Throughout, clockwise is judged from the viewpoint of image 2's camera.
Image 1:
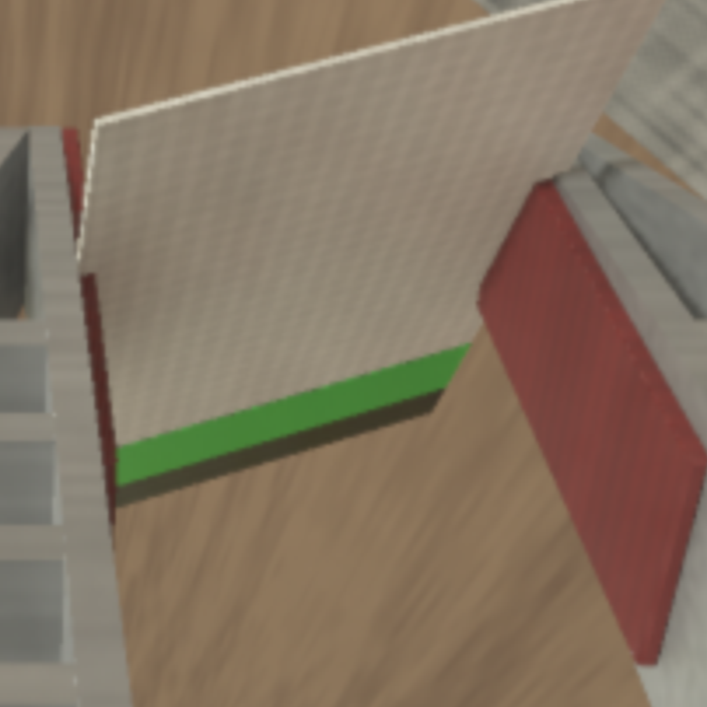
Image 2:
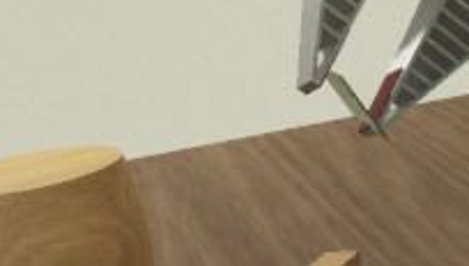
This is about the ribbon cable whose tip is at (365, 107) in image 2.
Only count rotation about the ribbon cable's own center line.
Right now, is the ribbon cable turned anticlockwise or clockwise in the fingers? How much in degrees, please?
17 degrees clockwise
